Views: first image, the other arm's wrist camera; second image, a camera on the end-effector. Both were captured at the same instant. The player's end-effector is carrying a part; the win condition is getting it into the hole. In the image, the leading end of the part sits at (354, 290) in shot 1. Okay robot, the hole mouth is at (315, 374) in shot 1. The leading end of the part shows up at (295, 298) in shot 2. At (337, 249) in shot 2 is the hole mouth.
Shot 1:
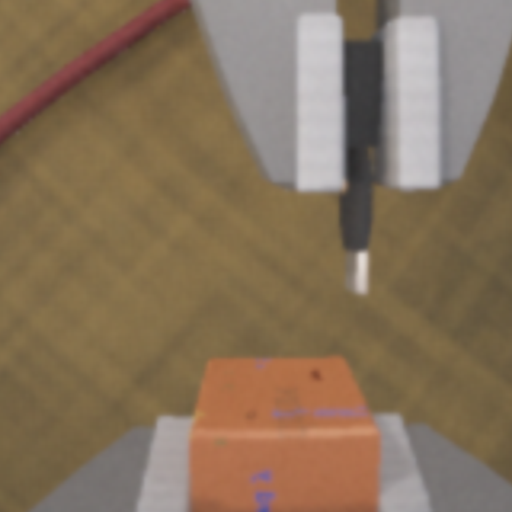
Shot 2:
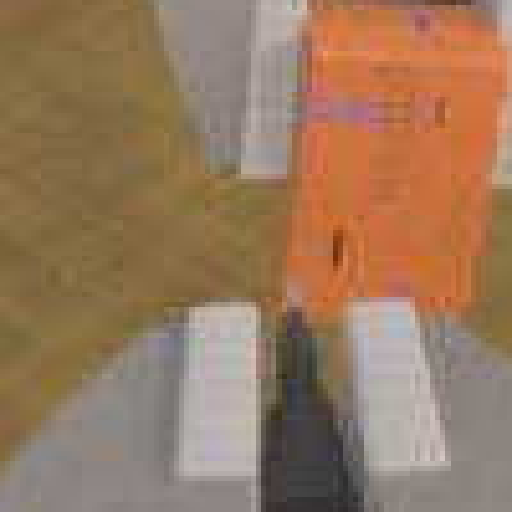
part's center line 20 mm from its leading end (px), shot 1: (355, 138)
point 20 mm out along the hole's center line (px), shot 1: (316, 229)
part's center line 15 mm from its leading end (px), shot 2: (301, 392)
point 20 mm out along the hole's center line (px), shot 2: (353, 363)
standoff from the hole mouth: 11.8 mm
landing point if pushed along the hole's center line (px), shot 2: (290, 236)
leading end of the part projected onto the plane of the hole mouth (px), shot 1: (353, 376)
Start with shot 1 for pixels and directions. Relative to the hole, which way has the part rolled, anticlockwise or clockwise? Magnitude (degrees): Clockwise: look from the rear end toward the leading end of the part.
Unclear from this view: probably between 10° anticlockwise and 38° anticlockwise. A closer look or another angle would help.
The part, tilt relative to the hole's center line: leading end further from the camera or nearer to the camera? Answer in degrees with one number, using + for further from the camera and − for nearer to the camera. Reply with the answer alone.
+2
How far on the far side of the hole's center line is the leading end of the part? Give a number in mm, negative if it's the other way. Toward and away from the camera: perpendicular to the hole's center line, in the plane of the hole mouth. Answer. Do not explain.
-0.9
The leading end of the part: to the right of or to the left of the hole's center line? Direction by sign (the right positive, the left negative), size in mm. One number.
+5.0
